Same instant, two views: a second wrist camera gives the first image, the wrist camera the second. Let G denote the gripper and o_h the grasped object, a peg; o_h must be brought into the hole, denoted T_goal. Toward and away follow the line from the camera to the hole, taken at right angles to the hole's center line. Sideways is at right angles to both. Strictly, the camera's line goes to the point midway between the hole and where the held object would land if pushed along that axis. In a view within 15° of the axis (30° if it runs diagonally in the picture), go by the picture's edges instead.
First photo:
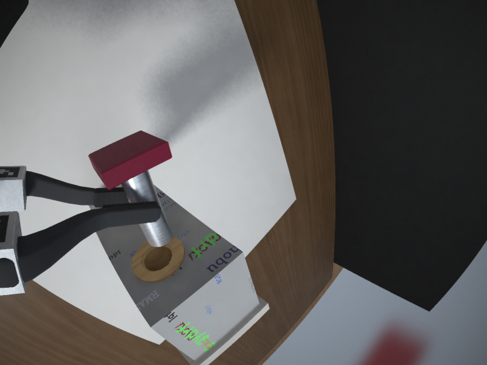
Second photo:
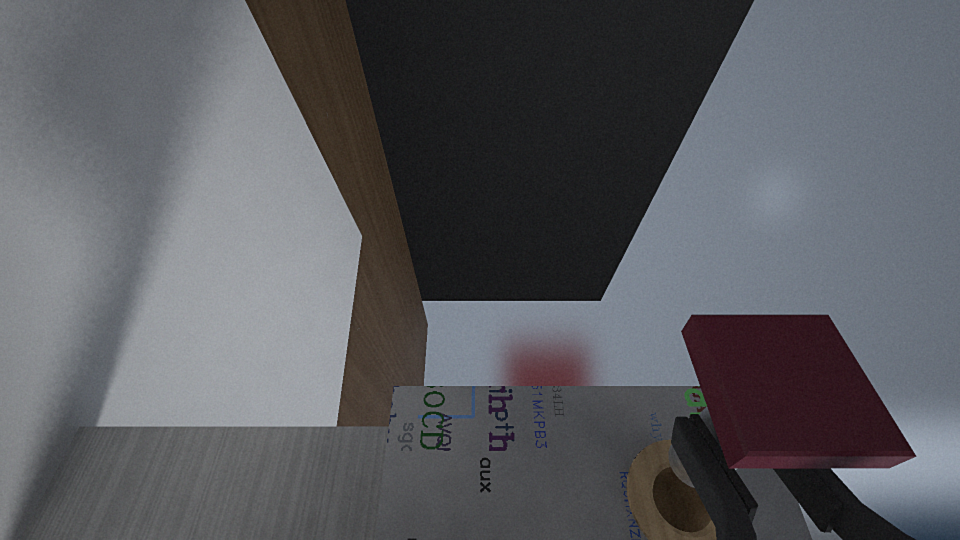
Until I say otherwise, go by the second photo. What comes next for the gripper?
Tilt the peg's back end 4.3° down in the image, pivoting on its tip. Move the peg 5 mm down in the image and 3 mm closer to the camera. Then push it straight in.
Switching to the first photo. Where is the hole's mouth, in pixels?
[156, 256]
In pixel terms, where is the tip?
[160, 237]
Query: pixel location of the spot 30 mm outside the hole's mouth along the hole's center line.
[121, 200]
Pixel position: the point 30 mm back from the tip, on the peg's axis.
[132, 170]
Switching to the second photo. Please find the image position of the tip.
[693, 462]
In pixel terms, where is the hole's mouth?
[684, 497]
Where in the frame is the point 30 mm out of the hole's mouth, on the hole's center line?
[755, 465]
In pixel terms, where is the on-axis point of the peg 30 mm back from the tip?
[765, 400]
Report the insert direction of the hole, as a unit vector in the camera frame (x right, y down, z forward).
[0.00, 0.59, 0.81]
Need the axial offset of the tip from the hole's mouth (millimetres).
8 mm
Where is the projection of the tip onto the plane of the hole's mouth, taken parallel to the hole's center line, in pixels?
[680, 470]
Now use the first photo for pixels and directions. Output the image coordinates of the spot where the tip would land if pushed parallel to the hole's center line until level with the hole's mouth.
[167, 249]
